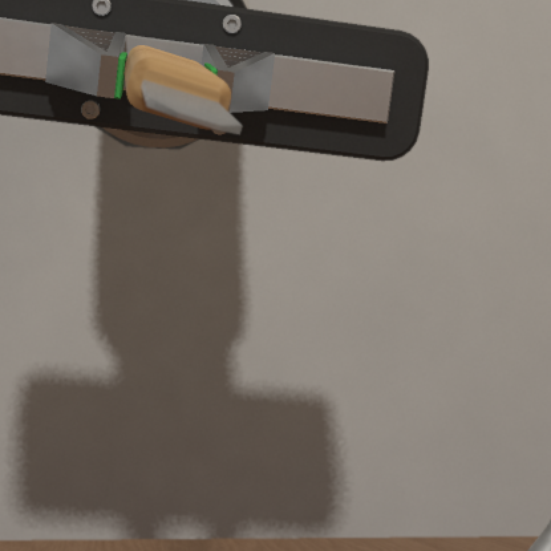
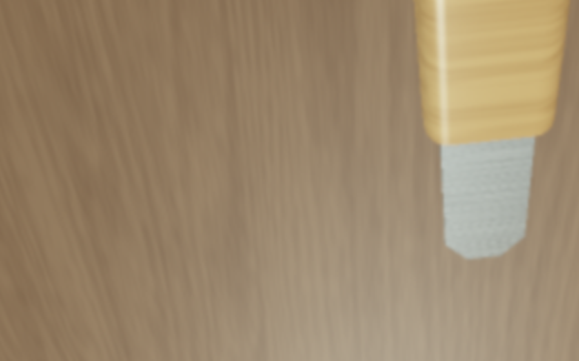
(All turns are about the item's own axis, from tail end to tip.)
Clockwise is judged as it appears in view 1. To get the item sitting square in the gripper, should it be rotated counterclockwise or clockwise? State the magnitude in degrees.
counterclockwise, 10.0 degrees
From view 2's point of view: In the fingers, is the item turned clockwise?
no
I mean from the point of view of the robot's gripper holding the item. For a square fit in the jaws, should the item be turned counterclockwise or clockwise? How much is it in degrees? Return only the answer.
clockwise, 10.0 degrees
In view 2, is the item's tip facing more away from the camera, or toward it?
away
